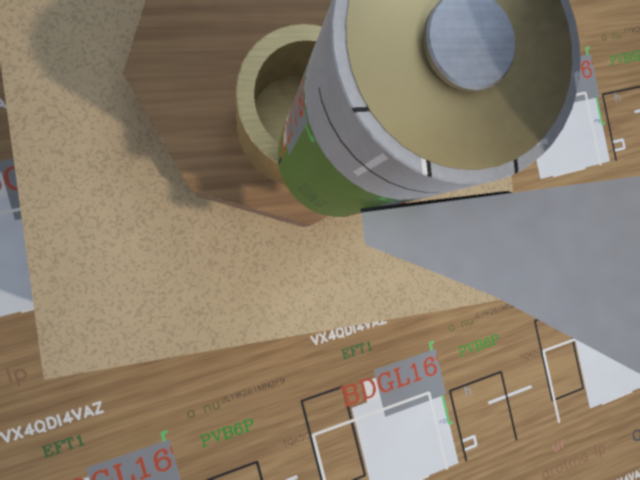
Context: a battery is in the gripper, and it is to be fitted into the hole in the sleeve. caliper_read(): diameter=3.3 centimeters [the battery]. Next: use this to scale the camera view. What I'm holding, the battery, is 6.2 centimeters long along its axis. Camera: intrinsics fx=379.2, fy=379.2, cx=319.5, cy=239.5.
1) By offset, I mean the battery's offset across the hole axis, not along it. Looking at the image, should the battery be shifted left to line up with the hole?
Yes
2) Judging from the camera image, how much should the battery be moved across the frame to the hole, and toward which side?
5.5 mm toward the left
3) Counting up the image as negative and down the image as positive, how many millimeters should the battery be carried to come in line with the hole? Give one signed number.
-18.5 mm
